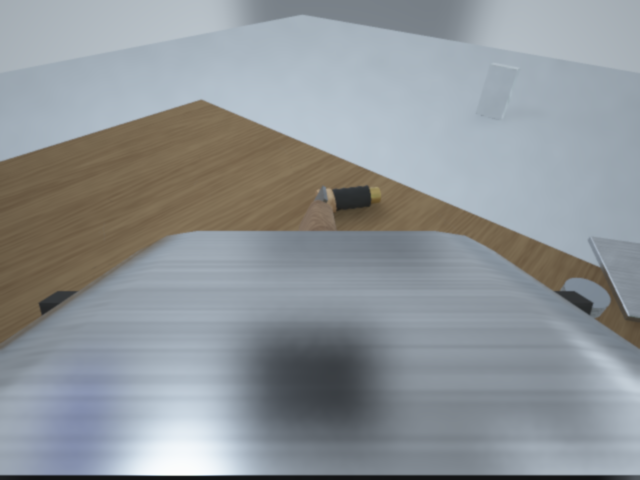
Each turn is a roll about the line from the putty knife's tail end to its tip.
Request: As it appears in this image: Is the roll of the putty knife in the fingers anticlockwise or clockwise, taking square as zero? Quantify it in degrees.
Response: 28 deg clockwise
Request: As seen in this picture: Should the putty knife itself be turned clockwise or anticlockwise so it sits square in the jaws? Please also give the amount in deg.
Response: 28 deg anticlockwise
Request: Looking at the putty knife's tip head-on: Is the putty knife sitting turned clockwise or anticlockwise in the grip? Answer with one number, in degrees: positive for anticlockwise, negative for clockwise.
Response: 28
